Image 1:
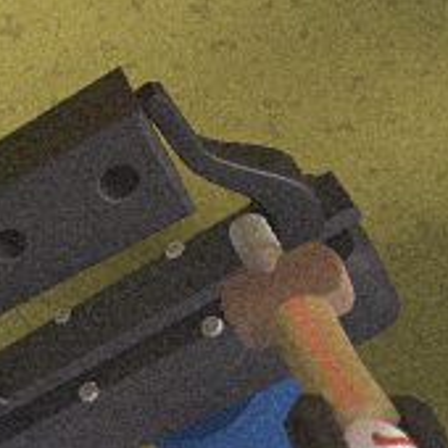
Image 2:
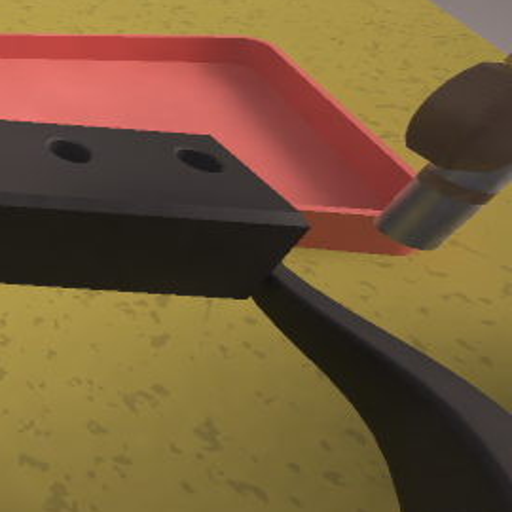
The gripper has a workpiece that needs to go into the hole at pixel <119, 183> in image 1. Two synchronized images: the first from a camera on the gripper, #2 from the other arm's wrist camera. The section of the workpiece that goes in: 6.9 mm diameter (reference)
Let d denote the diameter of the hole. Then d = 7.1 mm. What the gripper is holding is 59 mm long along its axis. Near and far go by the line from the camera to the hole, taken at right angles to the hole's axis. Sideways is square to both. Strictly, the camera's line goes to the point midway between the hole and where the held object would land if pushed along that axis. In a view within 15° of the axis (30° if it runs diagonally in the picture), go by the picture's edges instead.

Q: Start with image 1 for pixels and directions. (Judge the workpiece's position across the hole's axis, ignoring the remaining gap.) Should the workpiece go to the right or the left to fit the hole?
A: It should go to the left.

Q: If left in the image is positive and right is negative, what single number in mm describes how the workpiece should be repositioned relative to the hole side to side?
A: +16.3 mm

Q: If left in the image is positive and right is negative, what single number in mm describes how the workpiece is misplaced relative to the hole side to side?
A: -16.3 mm

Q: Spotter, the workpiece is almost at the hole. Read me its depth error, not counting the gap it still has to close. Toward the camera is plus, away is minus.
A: -19.5 mm

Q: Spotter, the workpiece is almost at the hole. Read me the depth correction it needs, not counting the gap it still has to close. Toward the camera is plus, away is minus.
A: +19.5 mm

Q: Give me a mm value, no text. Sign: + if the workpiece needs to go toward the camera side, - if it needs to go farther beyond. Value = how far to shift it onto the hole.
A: 19.5
